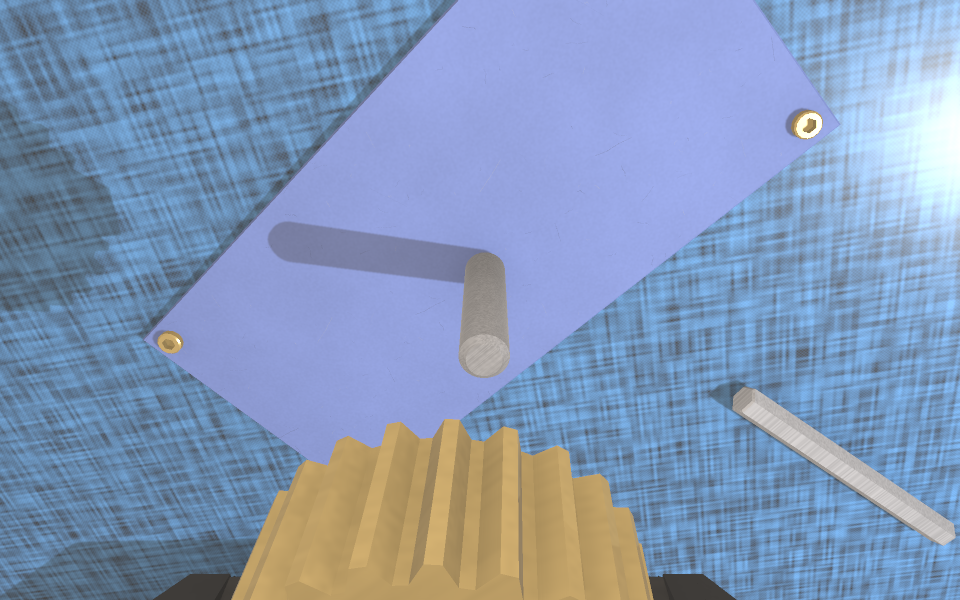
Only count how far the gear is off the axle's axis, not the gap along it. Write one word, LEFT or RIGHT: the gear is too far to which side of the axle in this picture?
LEFT
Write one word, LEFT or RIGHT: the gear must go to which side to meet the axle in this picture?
RIGHT
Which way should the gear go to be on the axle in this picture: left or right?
right
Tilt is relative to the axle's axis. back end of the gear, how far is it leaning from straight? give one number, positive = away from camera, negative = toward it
+2°
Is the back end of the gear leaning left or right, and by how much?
Left, 2°
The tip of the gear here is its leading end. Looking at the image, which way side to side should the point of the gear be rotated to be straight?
Left
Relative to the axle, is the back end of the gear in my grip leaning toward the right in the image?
No
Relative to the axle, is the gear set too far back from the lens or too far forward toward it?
Too far back from the lens, 2 mm.
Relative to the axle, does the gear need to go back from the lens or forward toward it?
Forward toward the lens, 2 mm.
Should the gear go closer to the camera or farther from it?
Closer
